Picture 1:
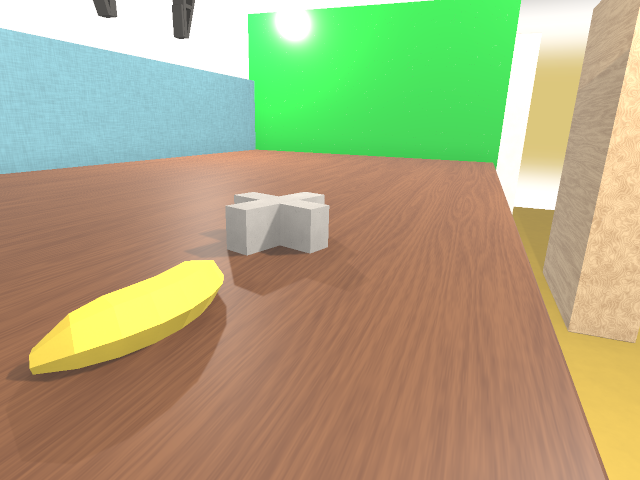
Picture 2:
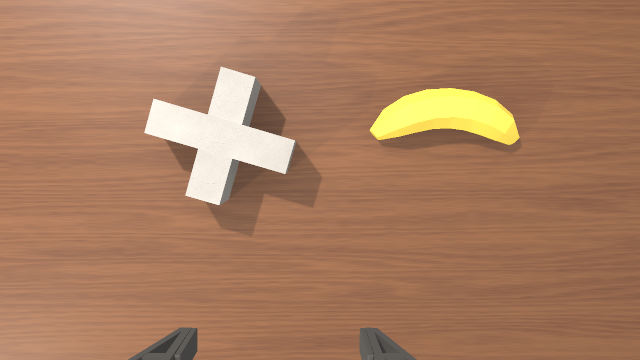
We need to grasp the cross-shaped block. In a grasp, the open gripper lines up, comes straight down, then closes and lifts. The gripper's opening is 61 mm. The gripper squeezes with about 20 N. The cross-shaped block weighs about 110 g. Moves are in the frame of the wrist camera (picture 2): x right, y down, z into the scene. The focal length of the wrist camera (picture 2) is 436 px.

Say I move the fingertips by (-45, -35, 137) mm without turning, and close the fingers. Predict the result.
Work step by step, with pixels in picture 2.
Open fingertips: (188, 216) and (277, 217)
Their height above the table: 16 mm
Way in: clear.
Between the pads: nothing. They close 6 mm to the side of it.
Answer: The fingers miss it, and close on air.
